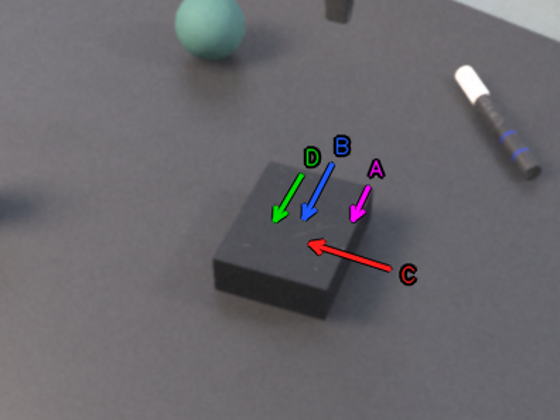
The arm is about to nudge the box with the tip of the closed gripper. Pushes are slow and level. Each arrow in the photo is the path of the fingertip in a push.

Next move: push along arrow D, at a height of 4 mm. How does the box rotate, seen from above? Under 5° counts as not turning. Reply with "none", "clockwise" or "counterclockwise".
counterclockwise
